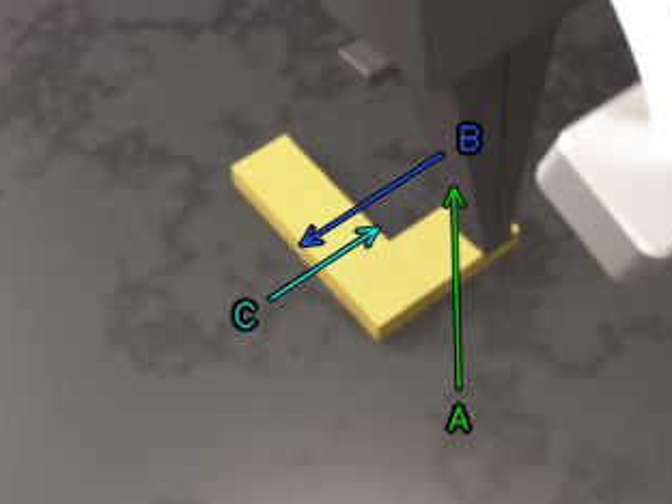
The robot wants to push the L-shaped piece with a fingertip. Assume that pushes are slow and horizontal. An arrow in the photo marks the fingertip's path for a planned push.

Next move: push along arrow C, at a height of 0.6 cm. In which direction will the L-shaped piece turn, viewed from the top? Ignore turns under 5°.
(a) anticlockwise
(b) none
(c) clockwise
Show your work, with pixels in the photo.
The push goes from [270, 299] to [376, 228].
In the photo, it goes mostly right.
The center of mass is at [368, 236].
The push's line passes through the center of mass.
Pushing right, through the center of mass, slides it with almost no turn.
Answer: b
